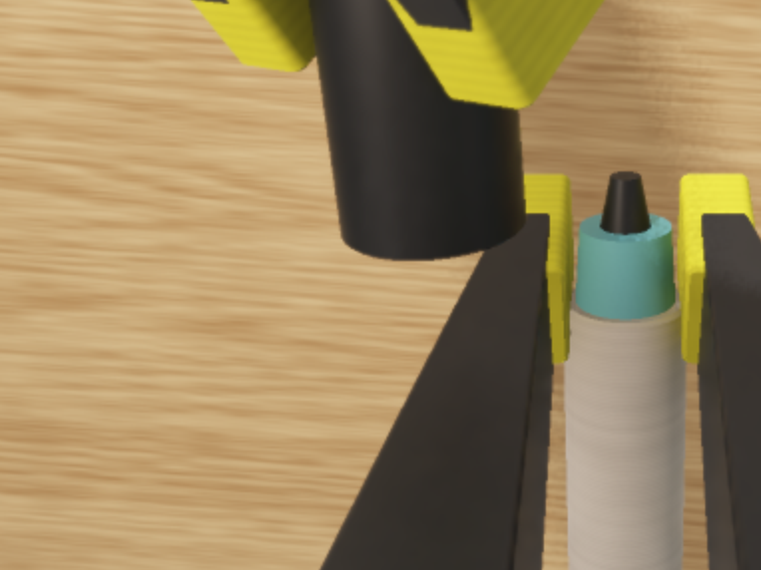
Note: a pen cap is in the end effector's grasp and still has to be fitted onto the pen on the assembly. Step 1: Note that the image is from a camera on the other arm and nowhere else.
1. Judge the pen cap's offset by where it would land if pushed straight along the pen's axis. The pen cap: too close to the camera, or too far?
Too close

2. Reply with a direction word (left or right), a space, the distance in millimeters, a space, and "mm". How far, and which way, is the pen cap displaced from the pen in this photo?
left 23 mm

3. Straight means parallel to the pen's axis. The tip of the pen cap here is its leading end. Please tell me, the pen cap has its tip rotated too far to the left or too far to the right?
Too far to the right.

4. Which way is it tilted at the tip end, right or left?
right

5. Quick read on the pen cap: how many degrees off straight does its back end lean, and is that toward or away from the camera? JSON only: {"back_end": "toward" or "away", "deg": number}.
{"back_end": "toward", "deg": 2}
